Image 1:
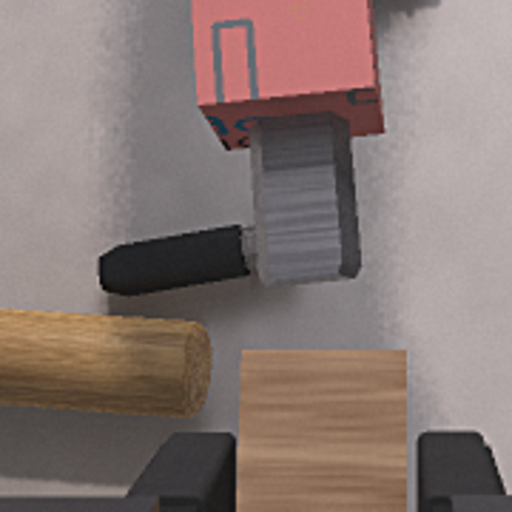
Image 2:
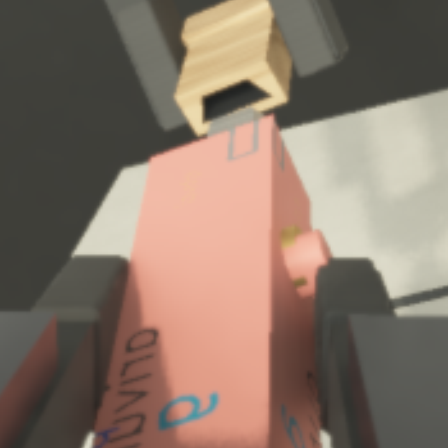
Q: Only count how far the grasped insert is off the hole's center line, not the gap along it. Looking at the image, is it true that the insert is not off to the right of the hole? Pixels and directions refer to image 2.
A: No

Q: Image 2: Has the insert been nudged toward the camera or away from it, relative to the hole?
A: Toward it

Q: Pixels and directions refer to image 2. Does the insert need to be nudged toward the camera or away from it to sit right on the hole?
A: Away from it

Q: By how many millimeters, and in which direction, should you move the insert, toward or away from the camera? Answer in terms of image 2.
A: 1.4 mm away from the camera

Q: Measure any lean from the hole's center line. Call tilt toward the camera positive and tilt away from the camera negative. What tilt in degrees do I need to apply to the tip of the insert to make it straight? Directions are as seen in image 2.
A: +5.0°

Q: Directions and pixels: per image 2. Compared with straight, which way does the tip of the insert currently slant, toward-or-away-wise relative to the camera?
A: Away from the camera

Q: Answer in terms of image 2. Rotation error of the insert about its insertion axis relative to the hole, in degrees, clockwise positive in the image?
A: +4.4

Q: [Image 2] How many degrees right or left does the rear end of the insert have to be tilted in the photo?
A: 2.9° left.
